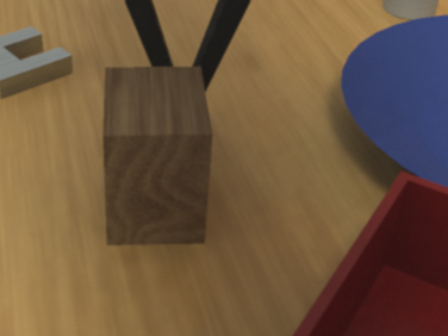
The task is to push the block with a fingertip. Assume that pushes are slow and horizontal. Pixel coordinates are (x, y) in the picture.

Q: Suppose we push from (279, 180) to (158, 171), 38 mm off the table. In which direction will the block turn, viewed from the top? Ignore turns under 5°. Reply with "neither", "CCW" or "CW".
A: CW
